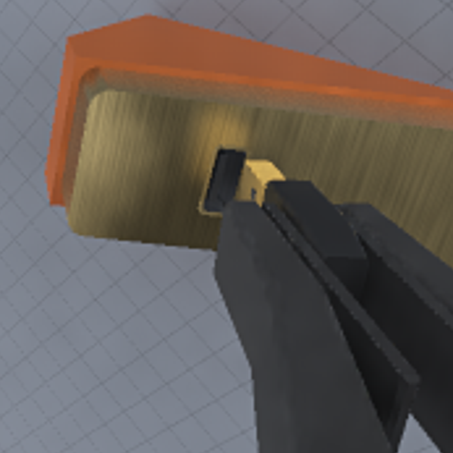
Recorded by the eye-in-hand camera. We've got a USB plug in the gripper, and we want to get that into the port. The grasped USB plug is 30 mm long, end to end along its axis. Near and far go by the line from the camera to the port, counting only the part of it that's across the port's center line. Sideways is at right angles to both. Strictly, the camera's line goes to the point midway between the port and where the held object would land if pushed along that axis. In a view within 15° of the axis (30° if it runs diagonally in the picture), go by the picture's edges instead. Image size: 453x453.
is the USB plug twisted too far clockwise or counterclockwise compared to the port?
counterclockwise
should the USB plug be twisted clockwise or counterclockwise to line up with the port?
clockwise
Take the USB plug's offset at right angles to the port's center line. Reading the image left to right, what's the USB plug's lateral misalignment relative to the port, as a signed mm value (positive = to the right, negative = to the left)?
+2.9 mm
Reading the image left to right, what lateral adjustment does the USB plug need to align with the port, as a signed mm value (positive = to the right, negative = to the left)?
-2.9 mm
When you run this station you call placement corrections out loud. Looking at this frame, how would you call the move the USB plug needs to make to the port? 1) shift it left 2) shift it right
1
